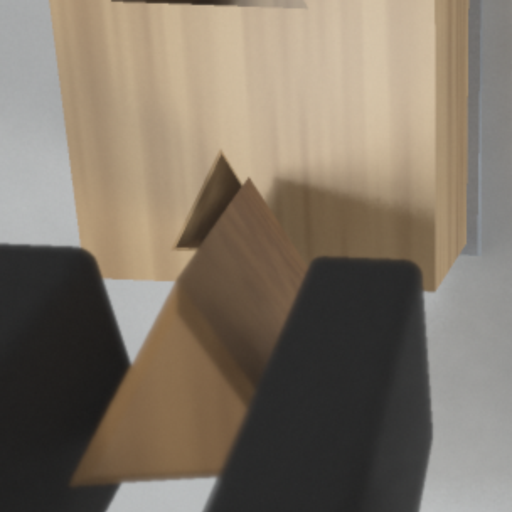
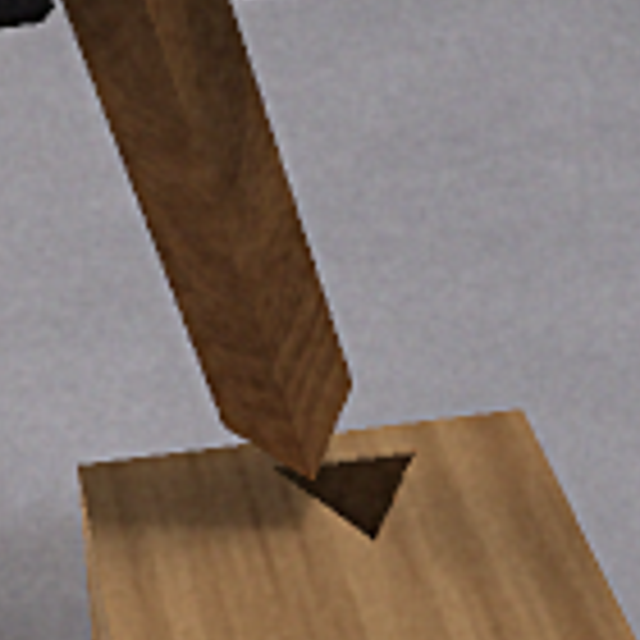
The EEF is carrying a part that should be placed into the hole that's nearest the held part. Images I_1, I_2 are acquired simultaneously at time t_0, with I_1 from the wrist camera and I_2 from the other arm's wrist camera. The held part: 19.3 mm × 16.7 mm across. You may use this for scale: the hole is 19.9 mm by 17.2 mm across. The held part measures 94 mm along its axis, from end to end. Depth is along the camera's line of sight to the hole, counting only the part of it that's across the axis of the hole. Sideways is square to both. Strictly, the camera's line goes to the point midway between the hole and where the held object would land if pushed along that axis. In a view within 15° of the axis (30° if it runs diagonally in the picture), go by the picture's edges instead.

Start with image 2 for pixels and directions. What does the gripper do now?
Tilt the part's rear end 14 deg right and 4 deg away from the camera, pivoting on its leading end. Move the part 8.0 mm right and 0.7 mm towards the camera. Then slide it straight in.
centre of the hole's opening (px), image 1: (225, 218)
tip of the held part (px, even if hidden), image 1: (253, 241)
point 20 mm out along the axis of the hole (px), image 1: (182, 234)
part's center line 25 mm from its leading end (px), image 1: (244, 266)
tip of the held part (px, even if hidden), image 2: (298, 436)
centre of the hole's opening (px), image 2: (354, 485)
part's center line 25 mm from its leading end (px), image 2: (252, 304)
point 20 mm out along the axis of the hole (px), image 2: (358, 374)
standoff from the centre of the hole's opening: 8.3 mm
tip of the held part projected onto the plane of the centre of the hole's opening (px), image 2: (297, 480)
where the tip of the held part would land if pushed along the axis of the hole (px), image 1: (268, 234)
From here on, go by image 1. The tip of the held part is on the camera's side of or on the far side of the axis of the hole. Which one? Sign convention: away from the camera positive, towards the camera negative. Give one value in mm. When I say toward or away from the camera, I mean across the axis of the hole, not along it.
-5.9
